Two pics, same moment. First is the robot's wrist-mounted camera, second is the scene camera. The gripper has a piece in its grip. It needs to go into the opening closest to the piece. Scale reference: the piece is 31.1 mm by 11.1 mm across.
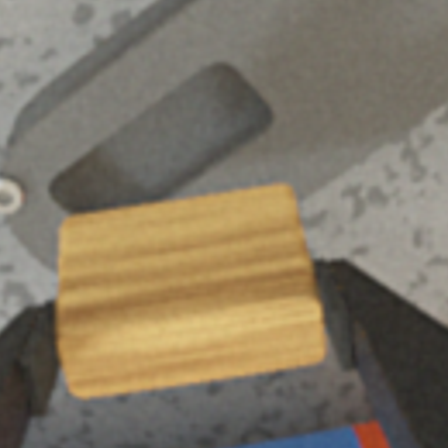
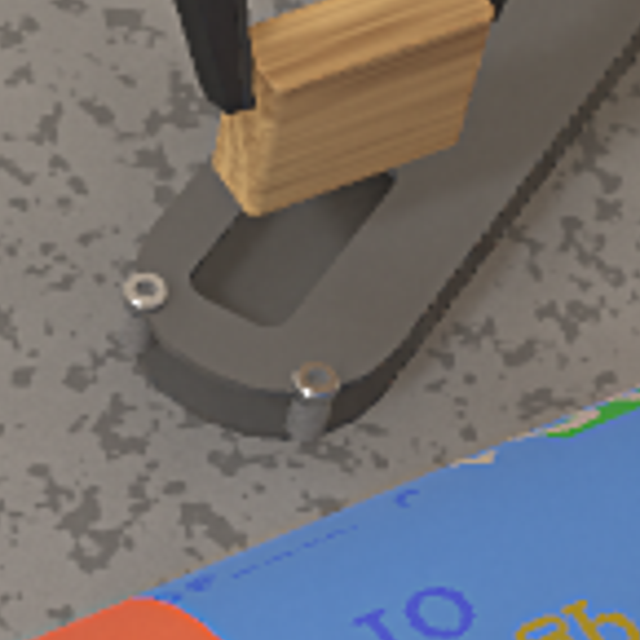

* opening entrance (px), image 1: (159, 154)
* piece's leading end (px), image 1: (181, 232)
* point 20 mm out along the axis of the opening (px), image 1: (165, 239)
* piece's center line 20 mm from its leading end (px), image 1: (191, 334)
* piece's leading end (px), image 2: (335, 151)
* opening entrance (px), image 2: (294, 227)
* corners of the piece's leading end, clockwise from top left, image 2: (207, 160), (418, 84), (463, 143), (250, 220)
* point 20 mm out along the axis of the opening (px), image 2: (318, 122)
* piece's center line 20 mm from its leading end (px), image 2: (362, 38)
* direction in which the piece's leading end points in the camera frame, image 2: [0.00, 0.52, 0.85]
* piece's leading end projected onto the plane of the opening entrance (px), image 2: (315, 234)
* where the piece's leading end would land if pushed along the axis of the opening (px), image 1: (174, 165)
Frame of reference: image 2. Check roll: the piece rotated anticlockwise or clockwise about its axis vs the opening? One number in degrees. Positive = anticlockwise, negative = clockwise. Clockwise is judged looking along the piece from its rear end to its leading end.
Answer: -30
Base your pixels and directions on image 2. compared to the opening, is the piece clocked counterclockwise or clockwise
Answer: clockwise
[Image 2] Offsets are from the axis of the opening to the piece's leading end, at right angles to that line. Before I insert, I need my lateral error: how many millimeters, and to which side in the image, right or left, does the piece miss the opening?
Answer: 3.0 mm, right
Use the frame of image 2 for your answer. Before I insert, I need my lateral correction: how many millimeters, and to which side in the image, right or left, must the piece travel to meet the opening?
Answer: 3.0 mm, left
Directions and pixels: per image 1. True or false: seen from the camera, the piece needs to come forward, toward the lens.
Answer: True
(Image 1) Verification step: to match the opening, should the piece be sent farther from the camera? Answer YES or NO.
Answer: NO
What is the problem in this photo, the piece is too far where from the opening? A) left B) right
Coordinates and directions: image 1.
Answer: B
